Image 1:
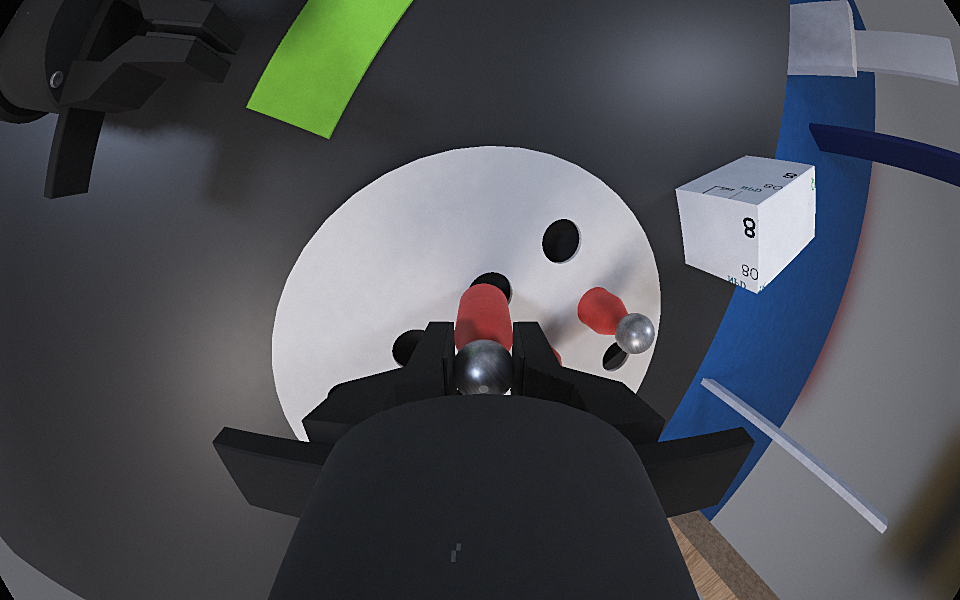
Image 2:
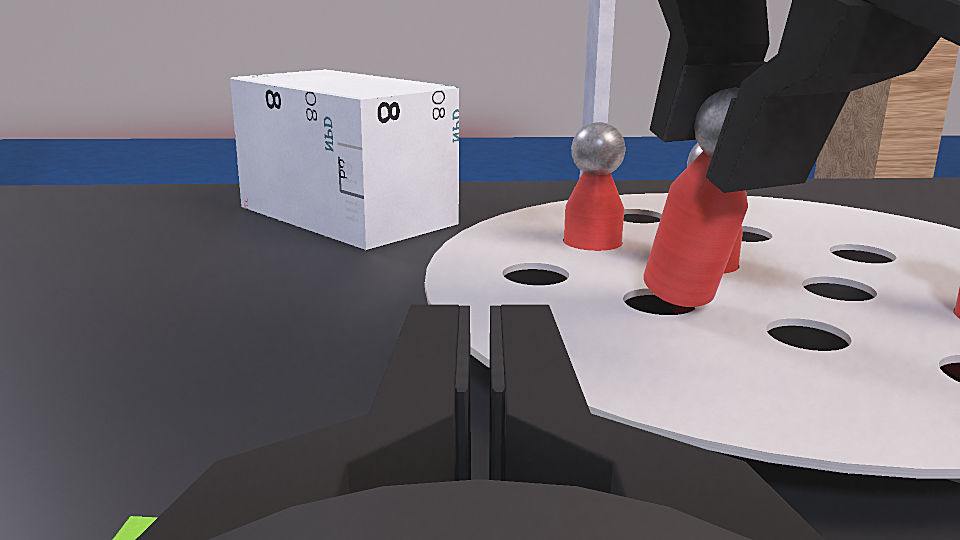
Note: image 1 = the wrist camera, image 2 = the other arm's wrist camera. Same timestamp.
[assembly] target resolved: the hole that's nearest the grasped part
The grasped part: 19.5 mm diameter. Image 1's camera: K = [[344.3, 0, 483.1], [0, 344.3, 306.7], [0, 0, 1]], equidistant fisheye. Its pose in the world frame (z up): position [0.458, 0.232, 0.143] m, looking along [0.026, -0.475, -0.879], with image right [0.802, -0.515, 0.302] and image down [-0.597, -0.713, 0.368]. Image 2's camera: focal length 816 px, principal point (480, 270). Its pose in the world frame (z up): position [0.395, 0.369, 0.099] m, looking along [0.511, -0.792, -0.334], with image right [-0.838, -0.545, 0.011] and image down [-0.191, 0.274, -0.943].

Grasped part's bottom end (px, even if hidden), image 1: (483, 306)
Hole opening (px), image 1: (490, 295)
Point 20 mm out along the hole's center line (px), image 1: (507, 313)
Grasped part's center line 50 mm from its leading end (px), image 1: (483, 376)
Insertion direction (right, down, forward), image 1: [-0.30, -0.37, 0.88]
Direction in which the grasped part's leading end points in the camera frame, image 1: [0.00, -0.38, 0.93]
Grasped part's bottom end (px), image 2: (678, 285)
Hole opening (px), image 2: (659, 301)
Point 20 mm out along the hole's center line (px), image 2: (666, 231)
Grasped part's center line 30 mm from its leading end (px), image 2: (711, 189)
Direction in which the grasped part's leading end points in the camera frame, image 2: [-0.13, 0.80, 0.58]
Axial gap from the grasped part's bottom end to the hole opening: 6.0 mm
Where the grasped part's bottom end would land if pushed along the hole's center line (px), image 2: (676, 306)
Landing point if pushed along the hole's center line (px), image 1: (479, 301)

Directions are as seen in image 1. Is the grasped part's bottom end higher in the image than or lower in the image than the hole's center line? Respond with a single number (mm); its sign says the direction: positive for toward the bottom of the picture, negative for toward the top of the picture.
+2.0

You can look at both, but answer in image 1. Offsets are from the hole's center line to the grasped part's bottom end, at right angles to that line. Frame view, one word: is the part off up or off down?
down

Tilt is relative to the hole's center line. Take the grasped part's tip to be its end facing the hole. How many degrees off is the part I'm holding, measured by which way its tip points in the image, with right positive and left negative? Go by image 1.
18°

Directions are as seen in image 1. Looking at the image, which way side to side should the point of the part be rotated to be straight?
Left

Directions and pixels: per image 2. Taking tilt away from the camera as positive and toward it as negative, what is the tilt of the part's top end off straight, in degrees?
-14°
